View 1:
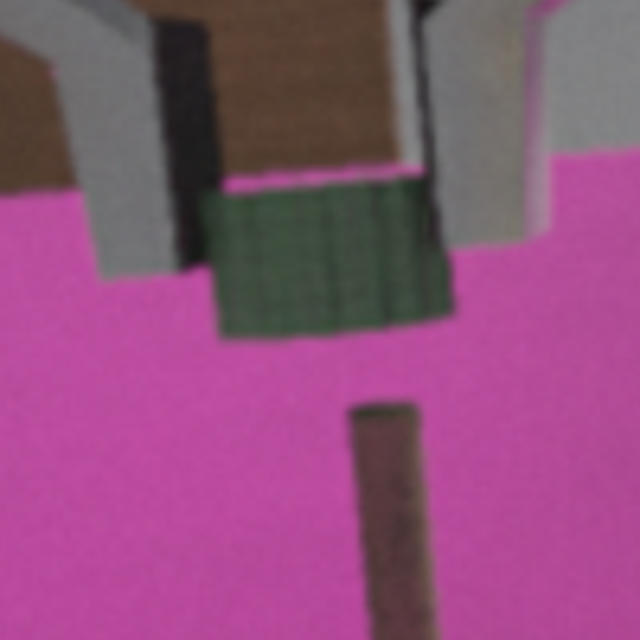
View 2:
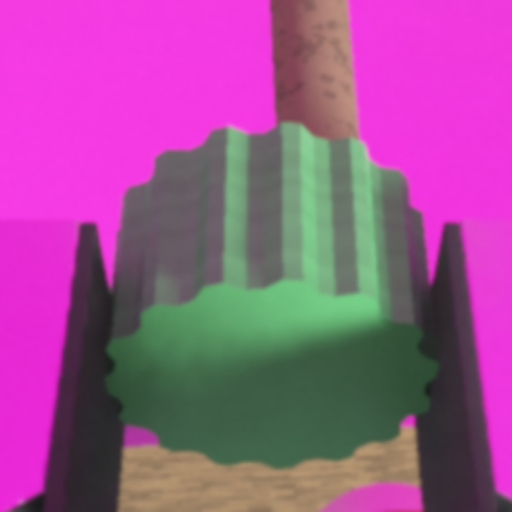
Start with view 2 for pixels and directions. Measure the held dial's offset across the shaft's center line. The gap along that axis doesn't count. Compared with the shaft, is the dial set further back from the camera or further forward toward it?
Further forward
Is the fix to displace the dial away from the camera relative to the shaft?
Yes
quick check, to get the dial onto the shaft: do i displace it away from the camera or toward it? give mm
away from the camera, 4.8 mm
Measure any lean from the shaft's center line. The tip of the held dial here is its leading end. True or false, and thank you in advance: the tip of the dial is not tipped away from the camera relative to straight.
False
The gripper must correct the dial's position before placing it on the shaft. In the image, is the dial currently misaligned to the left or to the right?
To the left
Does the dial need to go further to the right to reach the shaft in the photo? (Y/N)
Y
